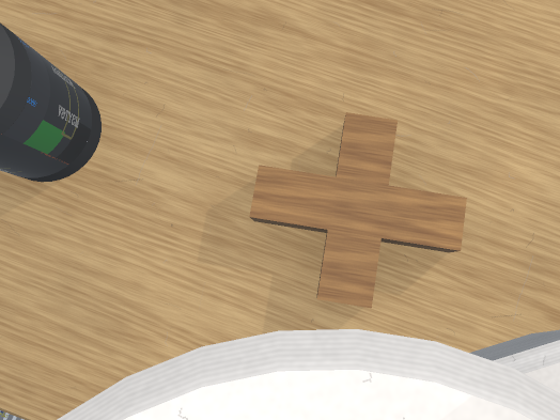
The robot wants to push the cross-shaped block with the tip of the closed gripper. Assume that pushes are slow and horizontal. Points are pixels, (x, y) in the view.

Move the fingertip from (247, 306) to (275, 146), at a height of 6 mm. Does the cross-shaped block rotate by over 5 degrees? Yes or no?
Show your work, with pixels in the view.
In the view, it goes mostly up.
The center of mass is at (356, 210).
The push's line passes left of the center of mass.
Pushing up, left of the center of mass, turns it clockwise.
Answer: Yes
